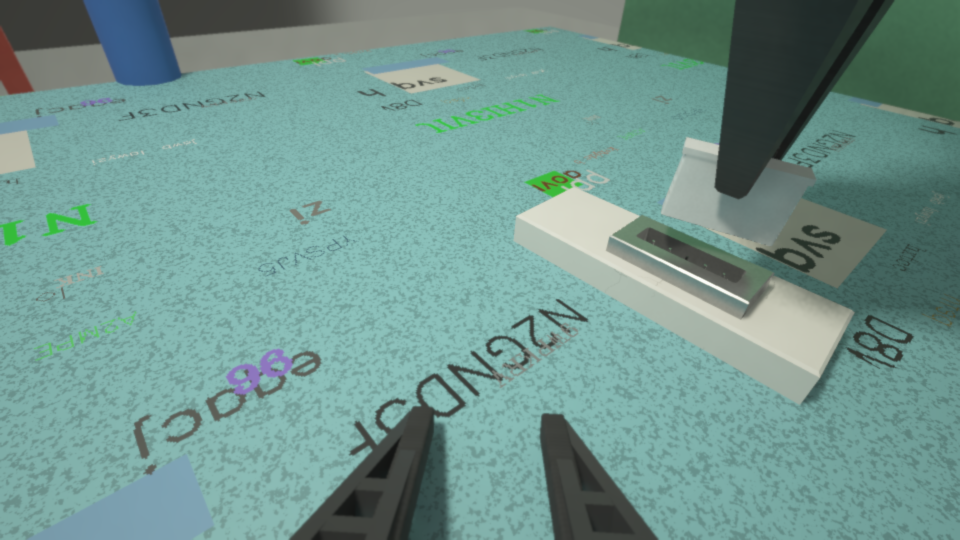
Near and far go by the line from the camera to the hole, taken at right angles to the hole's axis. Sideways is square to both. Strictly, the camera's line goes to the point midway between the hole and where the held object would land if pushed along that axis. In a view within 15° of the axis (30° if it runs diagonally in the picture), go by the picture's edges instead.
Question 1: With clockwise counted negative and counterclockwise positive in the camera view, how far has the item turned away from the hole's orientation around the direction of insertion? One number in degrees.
+22°
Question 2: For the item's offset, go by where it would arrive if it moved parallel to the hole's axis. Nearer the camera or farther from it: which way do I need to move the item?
Nearer the camera.
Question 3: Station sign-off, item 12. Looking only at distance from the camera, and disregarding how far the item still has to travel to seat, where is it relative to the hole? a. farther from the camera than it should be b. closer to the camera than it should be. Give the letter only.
a
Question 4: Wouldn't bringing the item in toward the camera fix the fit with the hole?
Yes
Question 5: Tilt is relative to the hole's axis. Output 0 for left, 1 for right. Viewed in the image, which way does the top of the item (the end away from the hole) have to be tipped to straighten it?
0
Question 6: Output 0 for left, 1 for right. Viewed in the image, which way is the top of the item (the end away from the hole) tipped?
1
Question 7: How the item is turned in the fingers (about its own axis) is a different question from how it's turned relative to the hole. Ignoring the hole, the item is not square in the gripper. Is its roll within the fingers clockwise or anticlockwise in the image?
Anticlockwise
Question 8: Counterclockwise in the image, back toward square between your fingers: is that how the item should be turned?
No
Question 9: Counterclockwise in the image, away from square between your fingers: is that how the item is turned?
Yes
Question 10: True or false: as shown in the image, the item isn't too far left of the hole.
True
